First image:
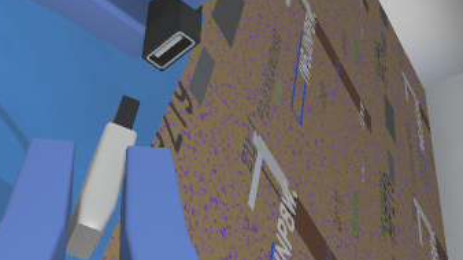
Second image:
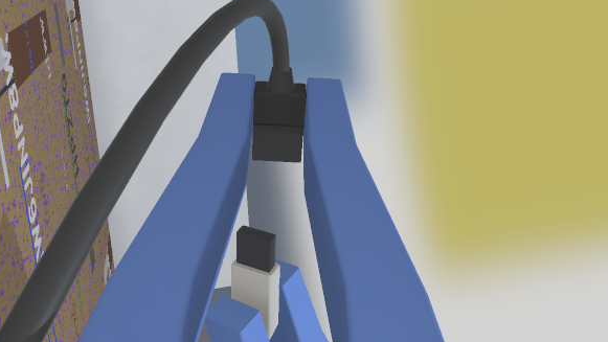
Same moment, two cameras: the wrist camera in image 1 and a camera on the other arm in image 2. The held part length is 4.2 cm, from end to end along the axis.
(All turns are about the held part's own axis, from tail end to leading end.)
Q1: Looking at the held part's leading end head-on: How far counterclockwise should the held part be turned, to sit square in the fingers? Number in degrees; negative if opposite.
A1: -14
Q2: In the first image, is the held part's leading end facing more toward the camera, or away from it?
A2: away
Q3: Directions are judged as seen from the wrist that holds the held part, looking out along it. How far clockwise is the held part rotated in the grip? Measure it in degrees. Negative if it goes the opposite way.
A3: 14
